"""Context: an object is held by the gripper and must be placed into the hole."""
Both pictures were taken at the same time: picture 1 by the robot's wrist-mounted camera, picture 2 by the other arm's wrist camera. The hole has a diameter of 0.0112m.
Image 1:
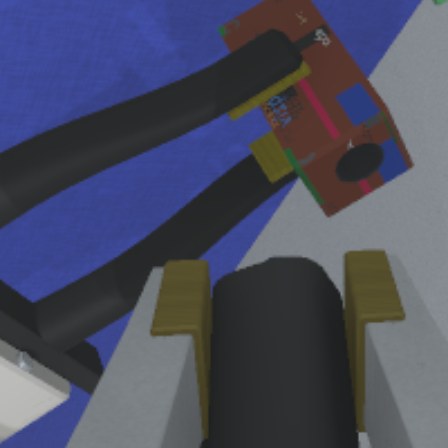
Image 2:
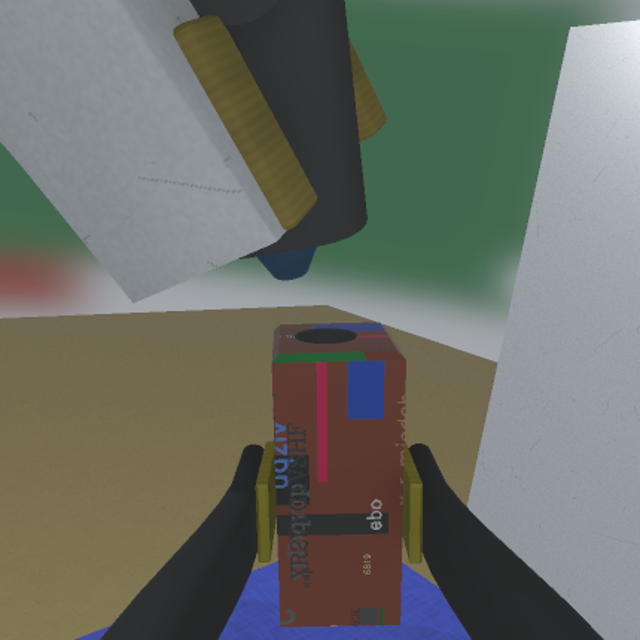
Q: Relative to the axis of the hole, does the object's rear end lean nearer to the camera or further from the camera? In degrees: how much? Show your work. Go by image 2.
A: If it were straight, the object would be seen about 81° from end-on
It's seen about 65° from end-on
Its rear end leans 81 - 65 = 16° nearer to the camera, so its leading end points further from the camera
Answer: Nearer, 16°
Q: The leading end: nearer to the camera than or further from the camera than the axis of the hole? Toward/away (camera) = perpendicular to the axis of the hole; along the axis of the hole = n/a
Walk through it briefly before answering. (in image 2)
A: Image 2: leading end at (290, 272), hole at (325, 335)
Image 1: leading end at (276, 264), hole at (360, 163)
Let g be the gap along the axis, d the offset away from image 2's camera, and s the offset to the right in image 2
s ≈ -5.5 mm
In image 2 it looks 9.1 mm out along the axis: 0.97 g + 0.25 d + 0.01 s = 9.1
In image 1 it looks -24.6 mm across the axis (right is positive): 1.0 d - 0.07 s = -24.6
Solving: g = 15.9 mm, d = -25.0 mm
Answer: Nearer
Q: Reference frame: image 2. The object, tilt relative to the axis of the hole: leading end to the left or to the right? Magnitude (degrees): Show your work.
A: Leading end at (290, 272)
30 mm back along its center line: (249, 44)
If it were straight, that would be at (285, 44)
The difference has a component of 31.3 px to the left
At about 8.02 px/mm, that's 31.3 / 8.02 = 3.9 mm
Its rear end leans asin(3.9 / 30) = 7° that way, so its leading end points to the right
Answer: Right, 7°
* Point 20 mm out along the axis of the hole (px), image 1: (401, 229)
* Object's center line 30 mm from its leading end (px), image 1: (283, 405)
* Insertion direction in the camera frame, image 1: [-0.40, -0.66, 0.64]
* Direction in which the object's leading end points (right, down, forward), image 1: [-0.09, -0.70, 0.71]
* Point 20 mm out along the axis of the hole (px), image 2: (324, 228)
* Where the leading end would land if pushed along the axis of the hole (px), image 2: (293, 379)
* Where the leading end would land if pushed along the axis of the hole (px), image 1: (250, 207)
